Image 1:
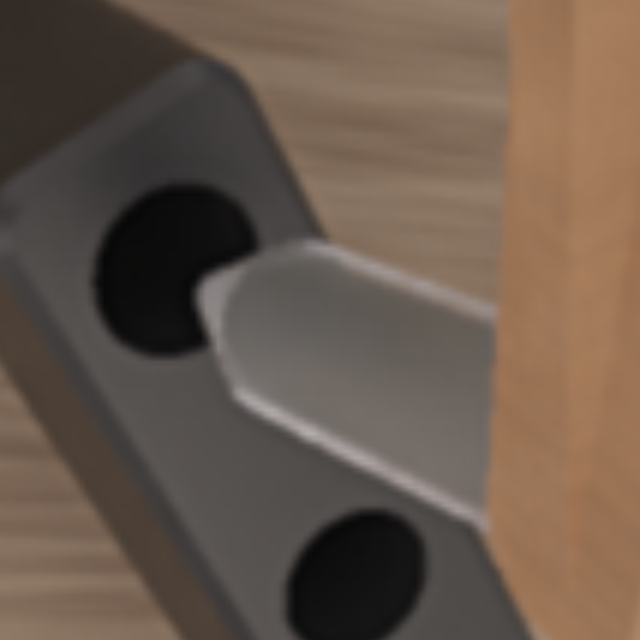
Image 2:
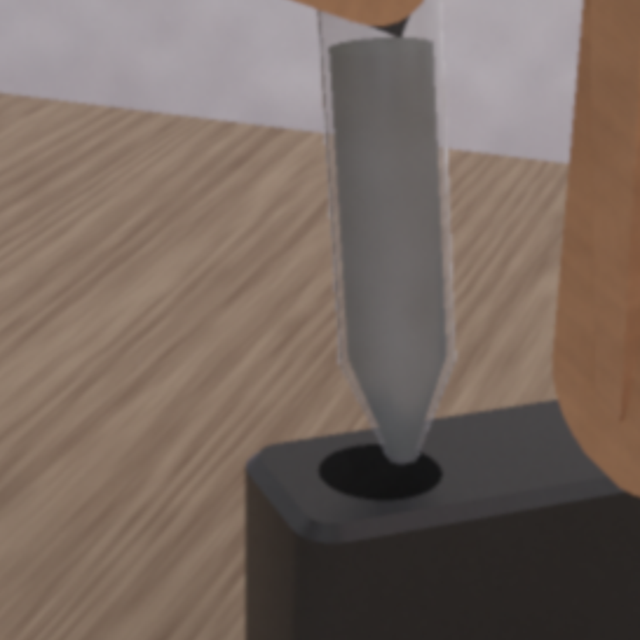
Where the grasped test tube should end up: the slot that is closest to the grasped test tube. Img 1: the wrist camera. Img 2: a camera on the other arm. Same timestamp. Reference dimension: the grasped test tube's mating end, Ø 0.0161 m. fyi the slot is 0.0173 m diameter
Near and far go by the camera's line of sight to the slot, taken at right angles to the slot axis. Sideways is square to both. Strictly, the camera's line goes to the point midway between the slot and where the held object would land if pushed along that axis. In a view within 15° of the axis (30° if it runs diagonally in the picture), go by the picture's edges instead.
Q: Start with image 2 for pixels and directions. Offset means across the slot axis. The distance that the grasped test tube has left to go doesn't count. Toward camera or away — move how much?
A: 3.8 mm toward the camera.
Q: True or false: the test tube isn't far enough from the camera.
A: False
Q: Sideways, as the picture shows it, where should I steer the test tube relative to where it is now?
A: Further left
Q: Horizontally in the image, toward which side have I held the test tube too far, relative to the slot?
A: The right.
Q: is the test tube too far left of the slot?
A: no
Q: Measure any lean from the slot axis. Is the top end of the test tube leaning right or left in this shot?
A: Left.
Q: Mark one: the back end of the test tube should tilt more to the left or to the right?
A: right
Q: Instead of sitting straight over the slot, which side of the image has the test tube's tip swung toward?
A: Right
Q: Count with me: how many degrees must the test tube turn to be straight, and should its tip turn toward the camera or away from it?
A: 5 degrees, away from the camera.
